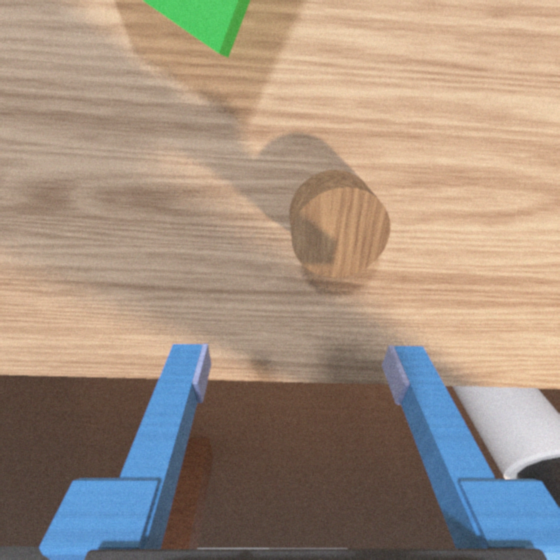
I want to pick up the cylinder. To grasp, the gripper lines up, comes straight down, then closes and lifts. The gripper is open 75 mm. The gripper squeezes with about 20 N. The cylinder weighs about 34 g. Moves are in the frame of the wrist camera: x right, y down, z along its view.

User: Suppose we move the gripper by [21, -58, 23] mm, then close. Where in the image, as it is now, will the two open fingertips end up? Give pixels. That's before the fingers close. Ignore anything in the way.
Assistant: [262, 227] and [408, 230]

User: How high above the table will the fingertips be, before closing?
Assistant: 25 mm

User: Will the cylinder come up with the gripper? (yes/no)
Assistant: yes

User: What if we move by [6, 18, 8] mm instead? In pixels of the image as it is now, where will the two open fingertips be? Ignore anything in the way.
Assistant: [228, 389] and [392, 390]

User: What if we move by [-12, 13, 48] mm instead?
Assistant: [208, 355] and [334, 356]

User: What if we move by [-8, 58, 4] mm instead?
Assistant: [194, 483] and [363, 484]

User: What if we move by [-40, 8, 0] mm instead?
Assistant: [116, 372] and [291, 374]

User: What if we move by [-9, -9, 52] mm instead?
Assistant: [216, 316] and [339, 318]

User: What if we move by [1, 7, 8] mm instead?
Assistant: [215, 363] and [379, 364]

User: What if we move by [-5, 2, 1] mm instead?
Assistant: [200, 358] and [373, 359]

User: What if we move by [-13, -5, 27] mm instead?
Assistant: [198, 330] and [342, 331]
